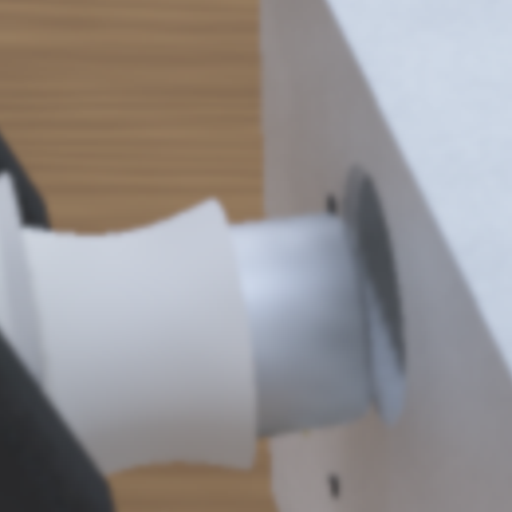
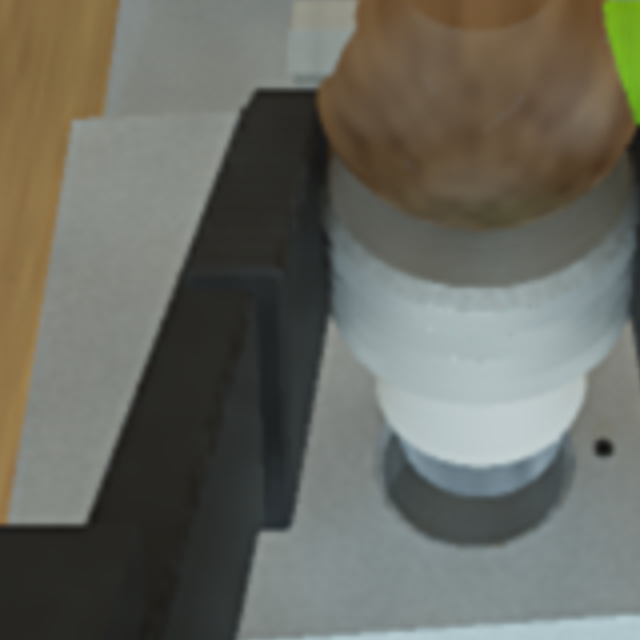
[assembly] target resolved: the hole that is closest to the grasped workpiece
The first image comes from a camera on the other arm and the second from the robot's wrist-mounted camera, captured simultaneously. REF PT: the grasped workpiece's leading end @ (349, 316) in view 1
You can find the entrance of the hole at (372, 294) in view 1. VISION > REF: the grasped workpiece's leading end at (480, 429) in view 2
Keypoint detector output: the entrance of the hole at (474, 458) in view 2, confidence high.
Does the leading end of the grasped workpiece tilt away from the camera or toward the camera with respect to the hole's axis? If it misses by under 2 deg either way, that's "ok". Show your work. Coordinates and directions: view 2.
If it were straight, the grasped workpiece would be seen about 35° from end-on
It's seen about 35° from end-on
Its tail end leans 35 - 35 = 0°
Answer: ok

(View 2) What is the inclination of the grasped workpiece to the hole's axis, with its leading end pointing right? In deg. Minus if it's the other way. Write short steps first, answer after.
Leading end at (480, 429)
50 mm back along its center line: (479, 53)
If it were straight, that would be at (479, 53)
The difference has a component of 0.0 px right
At about 12.69 px/mm, that's 0.0 / 12.69 = 0.0 mm
Its tail end leans asin(0.0 / 50) = 0° that way
Answer: 0

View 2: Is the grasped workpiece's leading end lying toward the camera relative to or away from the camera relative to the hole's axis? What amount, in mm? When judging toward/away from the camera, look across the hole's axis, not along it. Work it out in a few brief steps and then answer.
View 2: leading end at (480, 429), hole at (474, 458)
View 1: leading end at (349, 316), hole at (372, 294)
Let g be the gap along the axis, d the offset away from view 2's camera, and s the offset to the right in view 2
s ≈ 0.6 mm
In view 2 it looks 2.7 mm out along the axis: 0.56 g + 0.83 d = 2.7
In view 1 it looks 1.9 mm out along the axis: 0.98 g + 0.12 d + 0.15 s = 1.9
Solving: g = 1.6 mm, d = 2.2 mm
Answer: away, 2.2 mm

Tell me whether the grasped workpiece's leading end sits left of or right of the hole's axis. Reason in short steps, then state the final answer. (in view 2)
Leading end at (480, 429), hole at (474, 458)
Gap along the axis ≈ 1.6 mm
Pushed straight in, it lands at (480, 438)
Its miss has a component of 6.5 px right
Scale that way ≈ 10.2 px/mm
Offset = 6.5 / 10.2 = 0.6 mm
Answer: right
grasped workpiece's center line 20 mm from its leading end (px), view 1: (73, 357)
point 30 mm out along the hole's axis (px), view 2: (472, 255)
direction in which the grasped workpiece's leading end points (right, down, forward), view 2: [0.00, 0.77, 0.64]
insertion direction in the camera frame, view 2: [0.00, 0.77, 0.64]
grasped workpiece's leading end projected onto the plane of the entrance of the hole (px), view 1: (370, 313)
